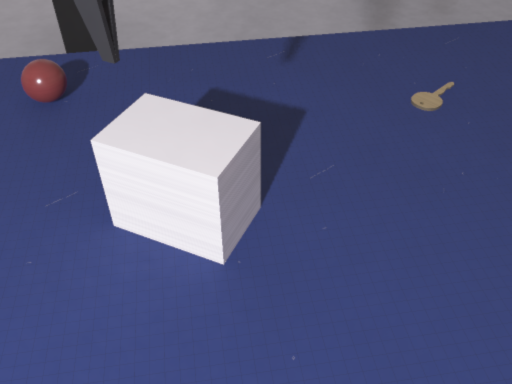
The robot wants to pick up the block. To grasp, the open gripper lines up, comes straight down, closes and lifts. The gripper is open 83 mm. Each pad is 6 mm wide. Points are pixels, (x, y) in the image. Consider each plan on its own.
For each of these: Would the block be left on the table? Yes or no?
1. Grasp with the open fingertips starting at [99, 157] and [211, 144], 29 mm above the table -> Yes
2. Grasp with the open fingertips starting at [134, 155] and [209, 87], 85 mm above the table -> Yes
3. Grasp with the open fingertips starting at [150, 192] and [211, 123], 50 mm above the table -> No
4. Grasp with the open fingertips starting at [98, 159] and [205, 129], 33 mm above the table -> Yes
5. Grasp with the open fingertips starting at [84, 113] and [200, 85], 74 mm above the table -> Yes
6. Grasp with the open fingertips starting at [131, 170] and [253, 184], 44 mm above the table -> Yes
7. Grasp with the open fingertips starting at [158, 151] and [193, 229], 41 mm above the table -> Yes
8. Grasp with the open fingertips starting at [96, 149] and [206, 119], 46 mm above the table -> Yes
